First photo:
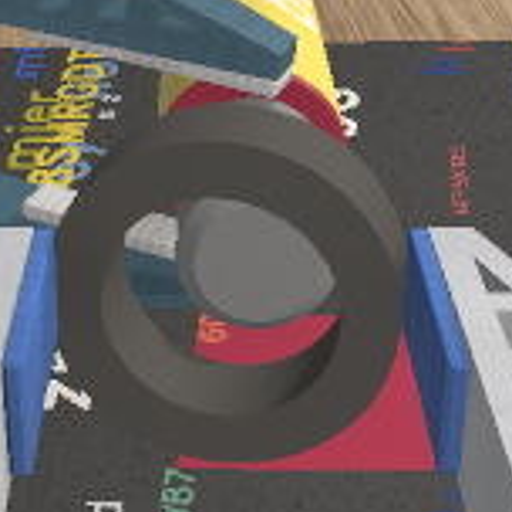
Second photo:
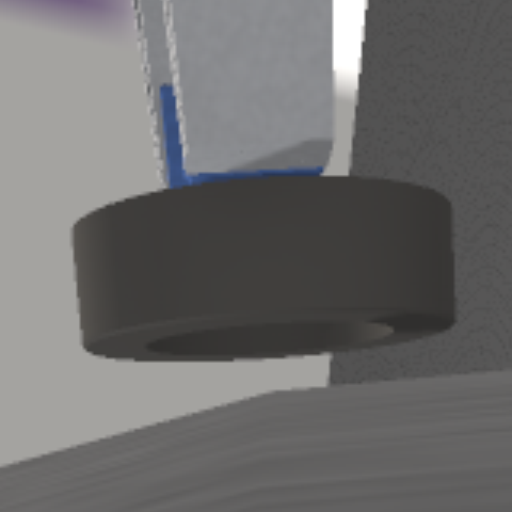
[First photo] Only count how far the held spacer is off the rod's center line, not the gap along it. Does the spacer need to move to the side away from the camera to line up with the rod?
Yes
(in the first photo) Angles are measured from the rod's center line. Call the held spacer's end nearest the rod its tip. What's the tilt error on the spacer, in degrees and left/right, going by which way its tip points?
10° right
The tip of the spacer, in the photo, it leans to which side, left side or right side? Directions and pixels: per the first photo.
right
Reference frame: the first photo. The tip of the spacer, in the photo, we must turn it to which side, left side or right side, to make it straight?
left
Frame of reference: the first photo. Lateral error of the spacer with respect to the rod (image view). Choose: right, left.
Left
